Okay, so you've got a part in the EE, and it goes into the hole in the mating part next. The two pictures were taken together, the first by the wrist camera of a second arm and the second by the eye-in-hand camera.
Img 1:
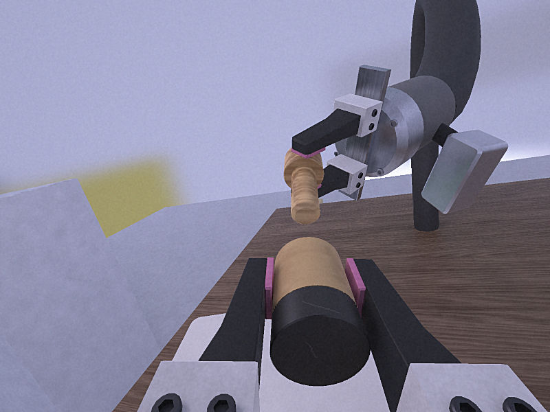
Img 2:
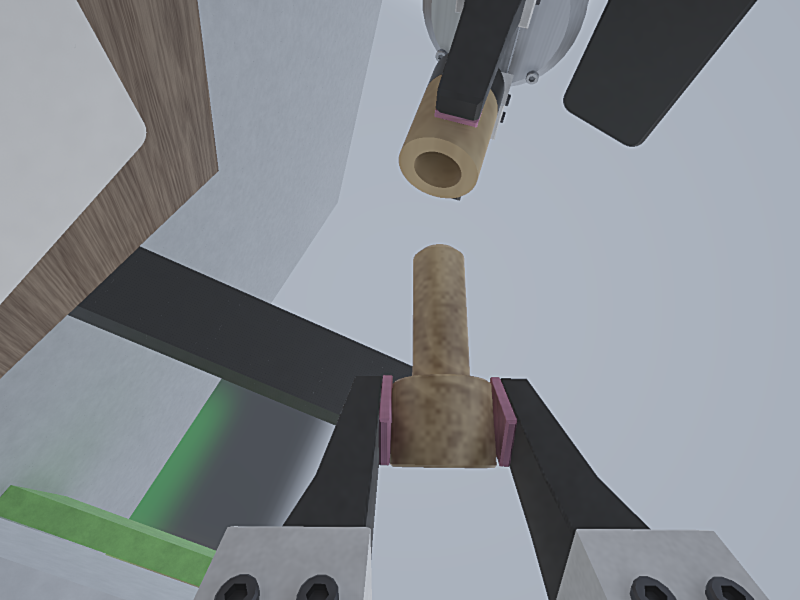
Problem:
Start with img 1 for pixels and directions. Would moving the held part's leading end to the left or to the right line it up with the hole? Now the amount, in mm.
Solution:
Left, 2.5 mm
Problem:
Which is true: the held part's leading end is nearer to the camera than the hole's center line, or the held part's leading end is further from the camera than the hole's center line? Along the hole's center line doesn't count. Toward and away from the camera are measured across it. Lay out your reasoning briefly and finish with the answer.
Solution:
Img 1: leading end at (305, 216), hole at (307, 265)
Img 2: leading end at (438, 253), hole at (437, 170)
Let g be the gap along the axis, d the offset away from img 1's camera, and s the offset to the right in img 1
s ≈ 2.5 mm
In img 1 it looks 21.8 mm out along the axis: 0.58 g - 0.82 d + 0.02 s = 21.8
In img 2 it looks 19.2 mm out along the axis: 0.76 g - 0.02 d - 0.64 s = 19.2
Solving: g = 27.2 mm, d = -7.3 mm
=> Nearer
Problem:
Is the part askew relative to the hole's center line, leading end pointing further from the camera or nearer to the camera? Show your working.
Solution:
Leading end at (305, 216)
50 mm back along its center line: (303, 161)
If it were straight, that would be at (299, 183)
The difference has a component of 21.8 px nearer to the camera
At about 1.58 px/mm, that's 21.8 / 1.58 = 13.8 mm
Its tail end leans asin(13.8 / 50) = 16° that way, so its leading end points further from the camera
=> Further
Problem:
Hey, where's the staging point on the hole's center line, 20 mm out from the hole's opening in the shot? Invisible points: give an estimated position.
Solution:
(303, 239)
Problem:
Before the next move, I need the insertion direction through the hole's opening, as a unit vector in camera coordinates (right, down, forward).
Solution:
[-0.01, 0.39, -0.92]
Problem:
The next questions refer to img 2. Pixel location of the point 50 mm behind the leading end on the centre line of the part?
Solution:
(442, 457)
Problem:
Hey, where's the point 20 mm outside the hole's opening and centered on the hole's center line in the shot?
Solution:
(417, 226)
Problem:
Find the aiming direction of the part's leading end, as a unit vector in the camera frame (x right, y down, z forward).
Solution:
[0.01, -0.92, 0.38]
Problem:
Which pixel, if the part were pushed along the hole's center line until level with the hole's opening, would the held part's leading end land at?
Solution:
(463, 175)
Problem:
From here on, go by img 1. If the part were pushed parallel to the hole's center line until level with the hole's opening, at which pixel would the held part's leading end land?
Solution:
(311, 247)
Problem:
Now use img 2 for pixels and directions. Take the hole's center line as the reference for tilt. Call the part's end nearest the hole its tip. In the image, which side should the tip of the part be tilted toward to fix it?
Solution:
Right
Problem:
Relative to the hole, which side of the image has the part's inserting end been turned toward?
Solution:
Left
